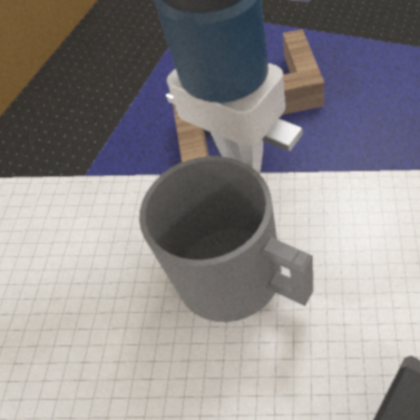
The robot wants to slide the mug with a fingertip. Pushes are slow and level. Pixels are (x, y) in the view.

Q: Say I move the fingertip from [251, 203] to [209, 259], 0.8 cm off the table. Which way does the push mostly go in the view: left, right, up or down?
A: down

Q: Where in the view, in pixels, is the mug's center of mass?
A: [228, 251]

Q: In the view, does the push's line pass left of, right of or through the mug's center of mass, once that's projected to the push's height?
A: Left of it

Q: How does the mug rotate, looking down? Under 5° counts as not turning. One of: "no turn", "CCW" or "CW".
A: CCW
